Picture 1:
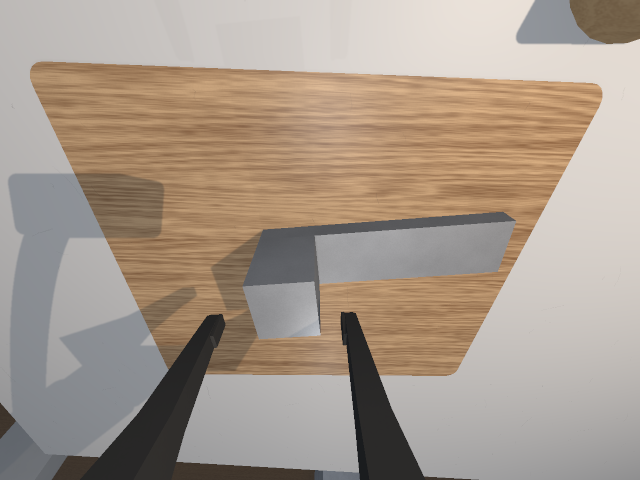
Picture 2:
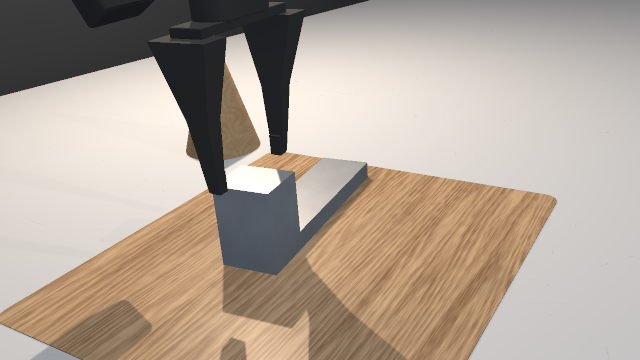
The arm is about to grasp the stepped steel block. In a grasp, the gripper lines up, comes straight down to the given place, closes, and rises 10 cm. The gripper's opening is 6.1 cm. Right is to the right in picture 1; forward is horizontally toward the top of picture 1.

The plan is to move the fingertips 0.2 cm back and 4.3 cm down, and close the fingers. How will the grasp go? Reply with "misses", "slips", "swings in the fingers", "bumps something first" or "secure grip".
secure grip

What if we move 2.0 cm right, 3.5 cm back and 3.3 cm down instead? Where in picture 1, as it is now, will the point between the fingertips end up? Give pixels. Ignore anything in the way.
(320, 315)

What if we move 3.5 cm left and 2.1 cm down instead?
(227, 291)
